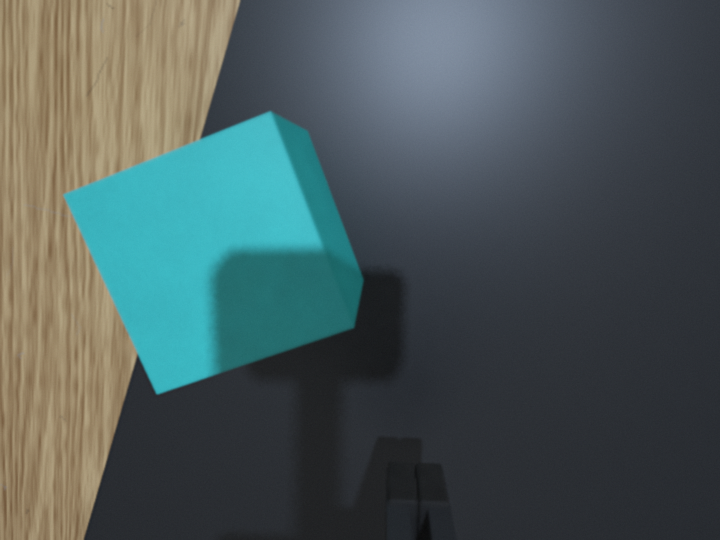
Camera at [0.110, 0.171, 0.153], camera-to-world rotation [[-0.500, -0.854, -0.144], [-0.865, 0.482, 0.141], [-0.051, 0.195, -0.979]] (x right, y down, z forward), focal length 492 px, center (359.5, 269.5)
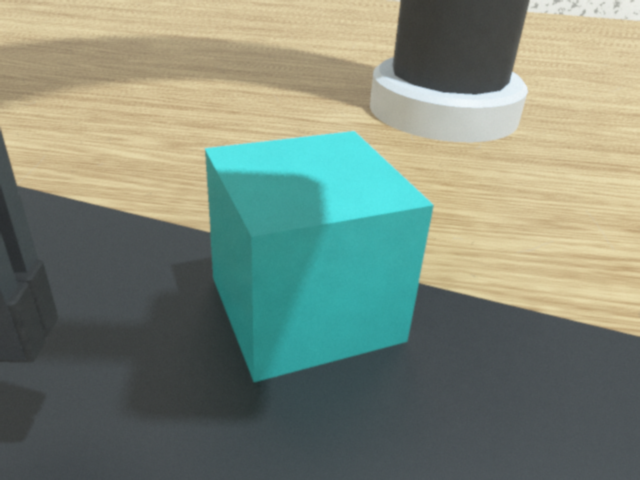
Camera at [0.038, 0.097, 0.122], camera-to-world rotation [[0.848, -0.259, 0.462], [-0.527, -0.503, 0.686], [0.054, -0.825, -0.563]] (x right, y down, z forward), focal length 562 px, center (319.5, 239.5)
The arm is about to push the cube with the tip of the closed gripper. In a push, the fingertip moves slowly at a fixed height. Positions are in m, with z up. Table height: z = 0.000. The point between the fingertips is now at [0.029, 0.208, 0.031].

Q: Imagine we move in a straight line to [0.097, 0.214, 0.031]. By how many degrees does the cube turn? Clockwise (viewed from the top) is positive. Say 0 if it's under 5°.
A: 0
